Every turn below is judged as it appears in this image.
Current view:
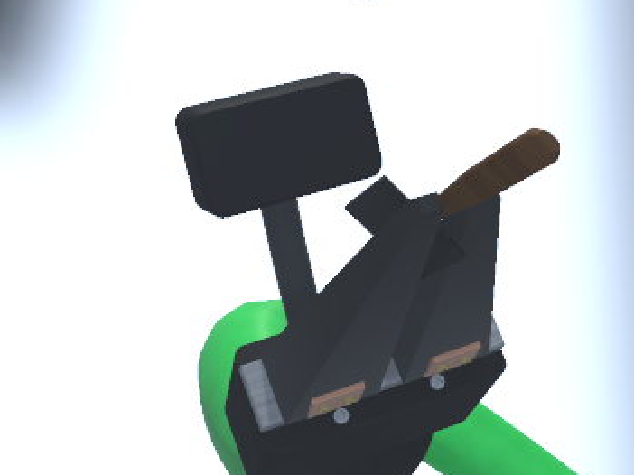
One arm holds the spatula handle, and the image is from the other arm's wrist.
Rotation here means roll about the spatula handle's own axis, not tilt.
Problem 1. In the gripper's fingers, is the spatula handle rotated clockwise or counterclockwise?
Counterclockwise
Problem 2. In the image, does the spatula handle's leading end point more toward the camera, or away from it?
Toward
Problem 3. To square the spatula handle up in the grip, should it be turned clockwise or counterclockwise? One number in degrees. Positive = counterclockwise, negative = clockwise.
-30
